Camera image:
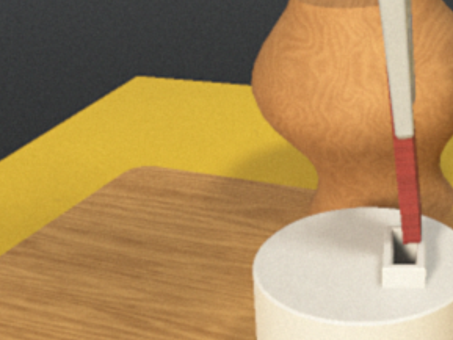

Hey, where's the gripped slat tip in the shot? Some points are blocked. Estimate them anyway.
[412, 228]

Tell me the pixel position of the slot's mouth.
[404, 245]

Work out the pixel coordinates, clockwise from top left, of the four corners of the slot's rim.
[393, 229], [417, 229], [416, 263], [391, 263]

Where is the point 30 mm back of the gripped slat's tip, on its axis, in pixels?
[405, 150]

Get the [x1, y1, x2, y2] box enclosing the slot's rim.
[391, 229, 417, 263]

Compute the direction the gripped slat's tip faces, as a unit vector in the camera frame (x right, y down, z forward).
[0.04, 0.90, 0.43]

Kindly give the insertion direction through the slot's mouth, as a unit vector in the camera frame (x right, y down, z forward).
[-0.05, 0.91, 0.42]

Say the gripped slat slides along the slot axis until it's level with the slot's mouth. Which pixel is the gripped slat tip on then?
[412, 233]

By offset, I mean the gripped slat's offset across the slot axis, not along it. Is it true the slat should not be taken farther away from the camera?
Yes

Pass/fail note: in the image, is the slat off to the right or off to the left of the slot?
Off to the right

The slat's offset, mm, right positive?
2.6 mm

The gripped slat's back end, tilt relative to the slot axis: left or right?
left

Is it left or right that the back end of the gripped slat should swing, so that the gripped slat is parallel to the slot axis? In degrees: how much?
right, 5°
